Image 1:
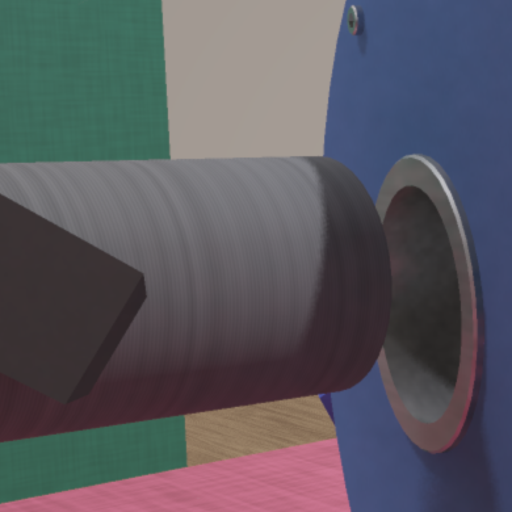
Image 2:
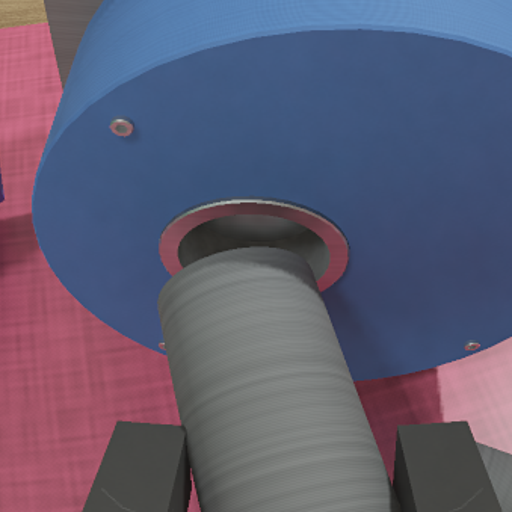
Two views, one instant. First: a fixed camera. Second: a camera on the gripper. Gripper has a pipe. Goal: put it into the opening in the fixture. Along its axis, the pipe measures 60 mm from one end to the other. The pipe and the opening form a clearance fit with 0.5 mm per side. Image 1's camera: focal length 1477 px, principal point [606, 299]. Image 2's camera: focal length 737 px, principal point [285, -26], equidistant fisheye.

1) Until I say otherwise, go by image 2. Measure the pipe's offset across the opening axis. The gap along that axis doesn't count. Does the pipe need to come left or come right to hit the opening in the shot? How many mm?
Right, 3.4 mm
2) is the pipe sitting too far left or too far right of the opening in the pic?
too far left
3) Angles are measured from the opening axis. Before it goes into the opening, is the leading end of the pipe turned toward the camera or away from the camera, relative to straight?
away
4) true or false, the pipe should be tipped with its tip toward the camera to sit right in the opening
true
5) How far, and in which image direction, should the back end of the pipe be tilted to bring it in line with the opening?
15° to the left
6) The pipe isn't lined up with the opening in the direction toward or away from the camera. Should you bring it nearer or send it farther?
Farther
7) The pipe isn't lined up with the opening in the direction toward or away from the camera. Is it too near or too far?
Too near
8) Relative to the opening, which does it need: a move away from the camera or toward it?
away
